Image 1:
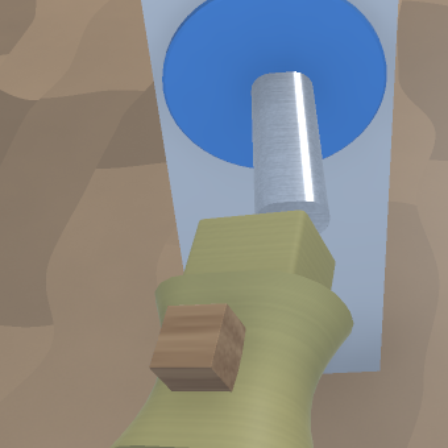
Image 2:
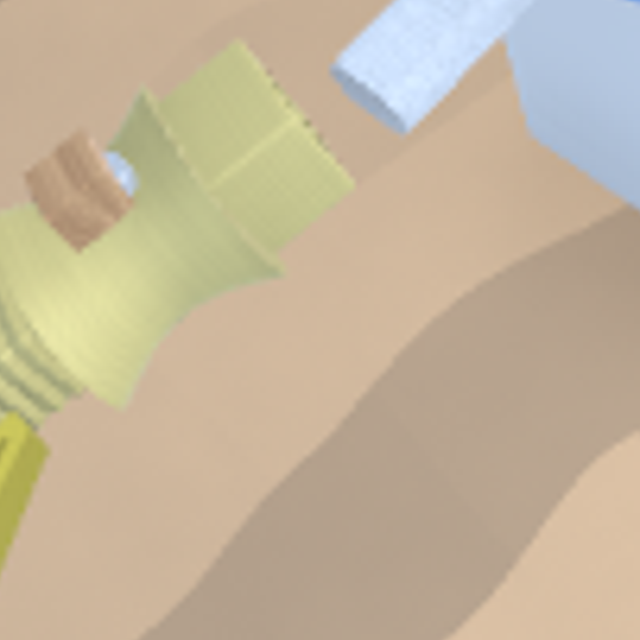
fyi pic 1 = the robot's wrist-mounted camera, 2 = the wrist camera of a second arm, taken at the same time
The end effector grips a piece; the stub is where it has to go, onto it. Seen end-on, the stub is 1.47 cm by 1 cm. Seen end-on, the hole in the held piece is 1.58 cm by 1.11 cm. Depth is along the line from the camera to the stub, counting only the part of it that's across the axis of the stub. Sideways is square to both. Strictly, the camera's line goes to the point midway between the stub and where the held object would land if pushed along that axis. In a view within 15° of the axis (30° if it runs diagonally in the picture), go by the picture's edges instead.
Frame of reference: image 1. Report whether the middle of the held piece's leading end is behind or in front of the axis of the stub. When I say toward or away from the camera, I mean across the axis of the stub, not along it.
in front

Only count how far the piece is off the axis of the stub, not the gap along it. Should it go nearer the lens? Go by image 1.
No

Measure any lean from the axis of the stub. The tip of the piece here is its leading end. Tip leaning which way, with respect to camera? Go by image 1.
Toward the camera.

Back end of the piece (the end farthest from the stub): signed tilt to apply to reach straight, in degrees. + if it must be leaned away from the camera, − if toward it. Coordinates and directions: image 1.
-10°

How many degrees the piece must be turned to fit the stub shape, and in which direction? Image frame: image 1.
19° clockwise

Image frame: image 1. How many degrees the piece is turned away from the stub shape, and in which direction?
19° counterclockwise
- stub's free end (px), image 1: [292, 220]
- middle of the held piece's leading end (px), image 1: [267, 241]
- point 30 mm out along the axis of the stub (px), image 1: [302, 346]
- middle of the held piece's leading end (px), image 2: [296, 111]
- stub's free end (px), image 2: [368, 100]
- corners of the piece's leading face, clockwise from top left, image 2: [235, 35], [298, 106], [359, 189], [294, 118]
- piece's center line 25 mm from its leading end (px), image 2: [157, 225]
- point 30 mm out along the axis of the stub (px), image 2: [219, 254]
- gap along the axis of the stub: 8.5 mm
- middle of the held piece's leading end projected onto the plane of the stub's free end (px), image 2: [338, 69]
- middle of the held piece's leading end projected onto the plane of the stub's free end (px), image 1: [266, 209]
